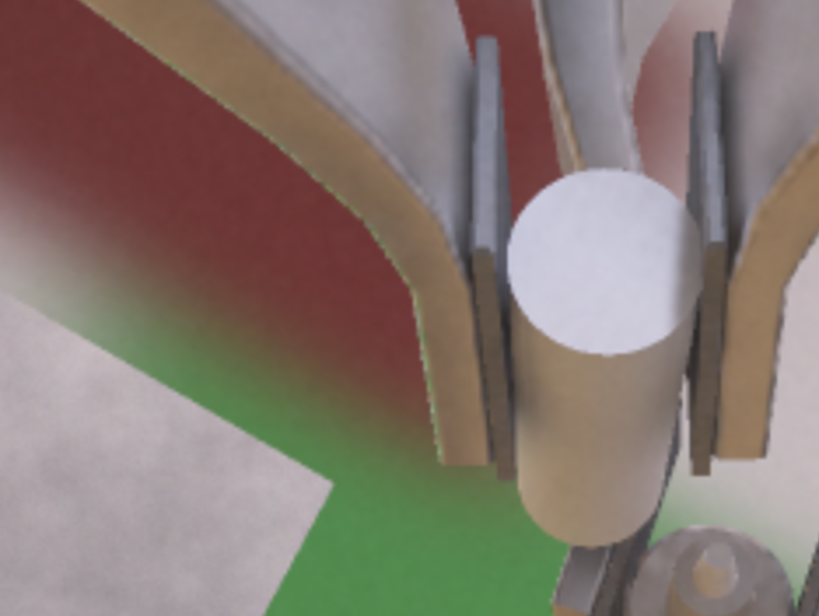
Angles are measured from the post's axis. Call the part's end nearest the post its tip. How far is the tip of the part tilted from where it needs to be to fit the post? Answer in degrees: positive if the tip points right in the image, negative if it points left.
-2°

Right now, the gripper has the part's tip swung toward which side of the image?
Left

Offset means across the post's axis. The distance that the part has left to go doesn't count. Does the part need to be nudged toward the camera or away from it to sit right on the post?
Toward it

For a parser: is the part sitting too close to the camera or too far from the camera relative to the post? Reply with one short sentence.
It is too far from the camera.

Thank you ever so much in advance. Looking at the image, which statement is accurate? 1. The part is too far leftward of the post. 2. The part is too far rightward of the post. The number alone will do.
1

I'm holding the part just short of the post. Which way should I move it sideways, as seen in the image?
Right.

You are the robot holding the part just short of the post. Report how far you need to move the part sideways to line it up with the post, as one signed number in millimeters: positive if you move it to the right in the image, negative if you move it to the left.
+10.2 mm
